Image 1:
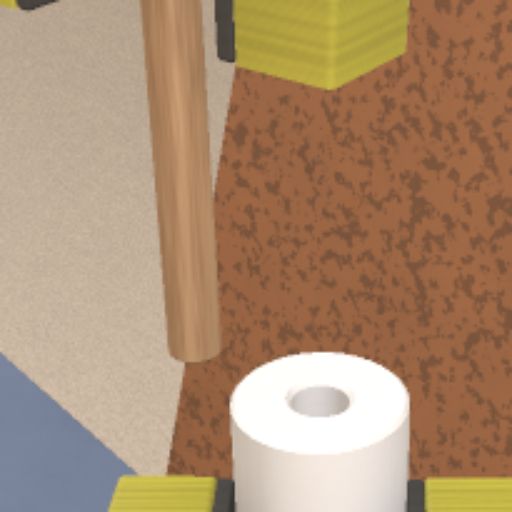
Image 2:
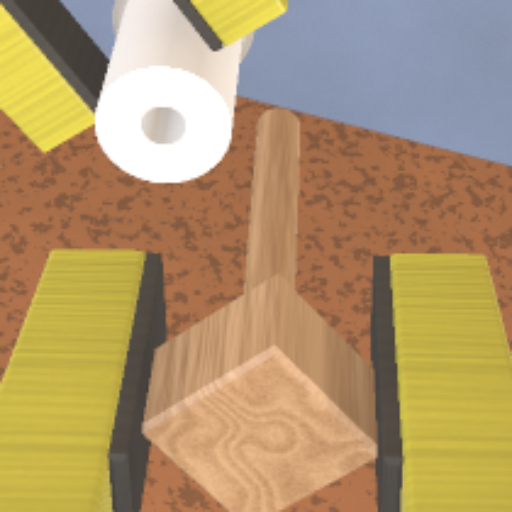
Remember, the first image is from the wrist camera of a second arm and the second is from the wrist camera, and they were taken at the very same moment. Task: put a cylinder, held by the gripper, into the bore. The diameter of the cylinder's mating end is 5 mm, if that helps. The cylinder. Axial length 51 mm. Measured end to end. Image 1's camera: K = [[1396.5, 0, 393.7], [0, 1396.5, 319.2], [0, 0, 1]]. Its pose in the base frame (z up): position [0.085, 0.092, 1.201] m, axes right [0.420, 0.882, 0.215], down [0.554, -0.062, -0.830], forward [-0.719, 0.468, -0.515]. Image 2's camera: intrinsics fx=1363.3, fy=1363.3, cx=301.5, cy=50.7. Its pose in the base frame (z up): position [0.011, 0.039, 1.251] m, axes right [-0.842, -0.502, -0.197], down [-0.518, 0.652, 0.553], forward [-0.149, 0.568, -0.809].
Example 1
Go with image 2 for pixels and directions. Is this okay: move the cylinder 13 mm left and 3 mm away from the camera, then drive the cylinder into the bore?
Yes. It's already straight, so go ahead.

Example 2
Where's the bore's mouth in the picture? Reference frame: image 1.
(320,397)

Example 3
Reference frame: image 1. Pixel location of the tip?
(195,351)

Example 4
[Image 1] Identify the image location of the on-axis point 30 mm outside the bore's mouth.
(315,82)

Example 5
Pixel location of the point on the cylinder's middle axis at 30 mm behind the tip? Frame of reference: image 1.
(173,43)

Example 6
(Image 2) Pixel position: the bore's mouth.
(162,128)

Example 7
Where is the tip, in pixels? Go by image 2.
(278,125)

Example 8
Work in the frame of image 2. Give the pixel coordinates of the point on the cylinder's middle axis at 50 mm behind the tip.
(260,438)

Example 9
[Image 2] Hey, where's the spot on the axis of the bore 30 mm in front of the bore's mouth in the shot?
(131,290)

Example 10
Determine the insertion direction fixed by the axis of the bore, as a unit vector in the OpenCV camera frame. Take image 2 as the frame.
[0.02, -0.48, 0.87]

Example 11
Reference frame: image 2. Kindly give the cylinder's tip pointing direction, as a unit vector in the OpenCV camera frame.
[0.02, -0.48, 0.87]

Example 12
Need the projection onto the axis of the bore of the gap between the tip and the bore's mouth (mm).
1 mm

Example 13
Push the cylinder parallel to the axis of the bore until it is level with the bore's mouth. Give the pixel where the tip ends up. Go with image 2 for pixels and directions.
(279,122)

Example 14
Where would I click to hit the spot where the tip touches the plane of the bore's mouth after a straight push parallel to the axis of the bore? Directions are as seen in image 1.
(195,357)
